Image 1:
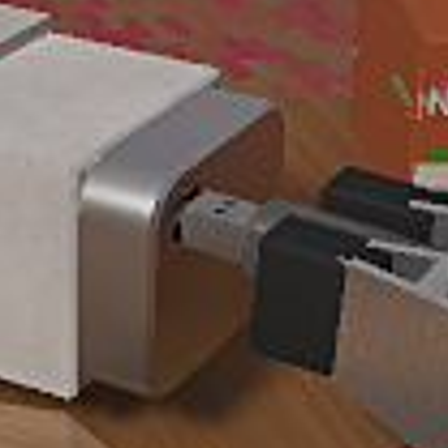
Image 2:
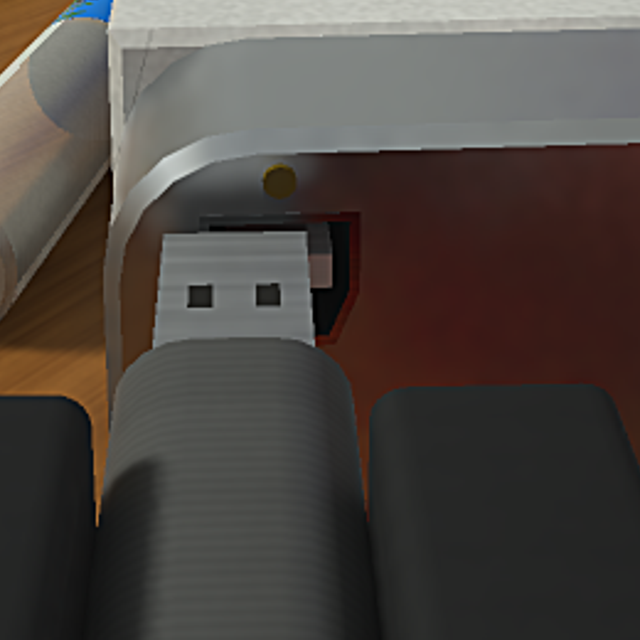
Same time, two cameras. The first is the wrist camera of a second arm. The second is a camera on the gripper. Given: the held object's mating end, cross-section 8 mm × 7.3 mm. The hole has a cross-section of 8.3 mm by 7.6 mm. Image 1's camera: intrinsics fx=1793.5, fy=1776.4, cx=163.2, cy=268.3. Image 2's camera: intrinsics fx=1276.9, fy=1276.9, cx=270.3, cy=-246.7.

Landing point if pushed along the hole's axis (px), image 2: [234, 258]
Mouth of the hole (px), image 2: [280, 280]
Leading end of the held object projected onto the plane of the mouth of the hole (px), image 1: [177, 214]
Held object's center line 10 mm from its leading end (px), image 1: [248, 235]
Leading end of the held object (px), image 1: [192, 218]
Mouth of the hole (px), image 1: [185, 217]
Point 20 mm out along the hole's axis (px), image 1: [298, 246]

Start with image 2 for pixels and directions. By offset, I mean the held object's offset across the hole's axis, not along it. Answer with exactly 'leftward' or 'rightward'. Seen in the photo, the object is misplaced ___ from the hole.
leftward
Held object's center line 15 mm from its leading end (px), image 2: [234, 497]

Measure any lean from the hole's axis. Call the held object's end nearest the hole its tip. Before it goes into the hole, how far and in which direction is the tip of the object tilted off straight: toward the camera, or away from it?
2° toward the camera

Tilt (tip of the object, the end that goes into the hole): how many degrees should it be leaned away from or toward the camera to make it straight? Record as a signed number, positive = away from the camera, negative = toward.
2°

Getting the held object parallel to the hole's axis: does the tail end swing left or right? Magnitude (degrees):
1 deg right
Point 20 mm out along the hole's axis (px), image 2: [303, 554]
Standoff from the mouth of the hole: 2.7 mm
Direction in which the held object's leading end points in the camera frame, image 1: [-0.87, -0.29, 0.41]
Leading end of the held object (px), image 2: [235, 286]

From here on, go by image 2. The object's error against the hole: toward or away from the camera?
Toward

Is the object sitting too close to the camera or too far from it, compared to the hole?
Too close
